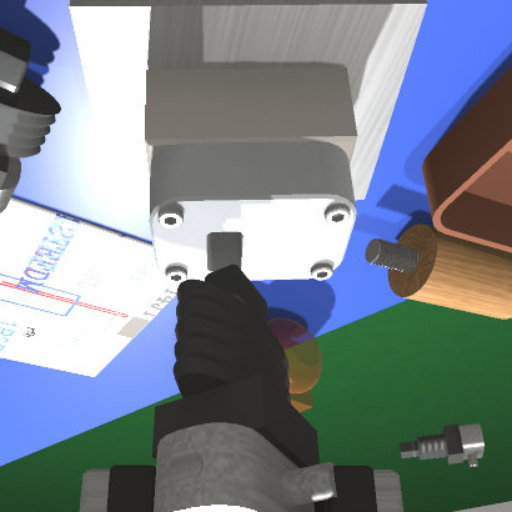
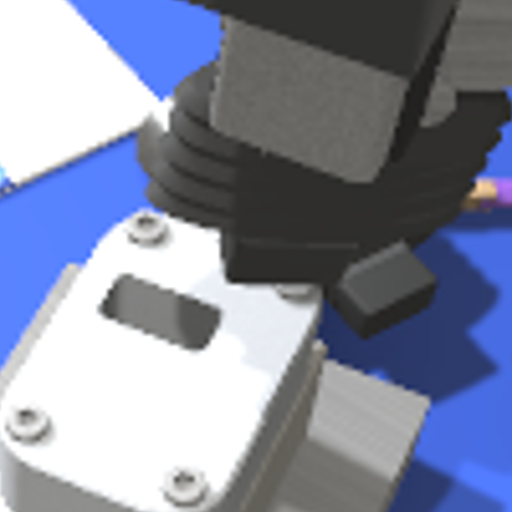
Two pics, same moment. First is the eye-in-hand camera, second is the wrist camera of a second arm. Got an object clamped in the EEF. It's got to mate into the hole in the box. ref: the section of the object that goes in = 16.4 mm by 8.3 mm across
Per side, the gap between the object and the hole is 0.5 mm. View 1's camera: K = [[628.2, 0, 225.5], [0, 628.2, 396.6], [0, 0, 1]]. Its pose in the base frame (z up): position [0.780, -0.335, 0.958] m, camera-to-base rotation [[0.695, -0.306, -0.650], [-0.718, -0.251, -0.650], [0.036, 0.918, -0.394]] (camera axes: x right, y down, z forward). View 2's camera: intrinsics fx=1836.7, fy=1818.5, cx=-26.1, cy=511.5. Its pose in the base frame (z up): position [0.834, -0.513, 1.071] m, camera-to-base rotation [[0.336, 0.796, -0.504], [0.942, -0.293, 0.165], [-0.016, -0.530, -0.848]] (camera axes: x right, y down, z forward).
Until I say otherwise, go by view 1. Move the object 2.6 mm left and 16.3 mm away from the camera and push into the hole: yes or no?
No. Swing the object's tail end 8 degrees away from the camera, pivoting on its leading end. Roll it 31 degrees clockwise, as seen from its tail end. Then make that move, and push it straight in.
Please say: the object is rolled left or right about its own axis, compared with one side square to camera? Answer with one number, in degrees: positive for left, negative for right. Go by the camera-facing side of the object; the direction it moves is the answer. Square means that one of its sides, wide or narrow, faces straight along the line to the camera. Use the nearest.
+28
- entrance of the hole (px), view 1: (224, 252)
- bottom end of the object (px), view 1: (236, 289)
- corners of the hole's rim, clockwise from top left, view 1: (206, 232), (243, 231), (241, 271), (207, 272)
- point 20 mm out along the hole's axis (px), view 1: (227, 318)
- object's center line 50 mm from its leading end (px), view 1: (240, 495)
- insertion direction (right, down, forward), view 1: [-0.04, -0.92, 0.39]
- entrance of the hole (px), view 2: (160, 312)
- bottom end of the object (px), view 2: (278, 262)
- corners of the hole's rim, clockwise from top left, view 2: (120, 270), (228, 310), (202, 356), (93, 314)
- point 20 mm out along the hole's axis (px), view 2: (170, 223)
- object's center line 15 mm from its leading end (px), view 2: (309, 190)
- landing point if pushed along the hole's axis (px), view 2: (259, 360)
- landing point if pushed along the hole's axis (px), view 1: (233, 211)
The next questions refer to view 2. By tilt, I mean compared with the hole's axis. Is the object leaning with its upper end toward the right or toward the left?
Its upper end is leaning toward the right.
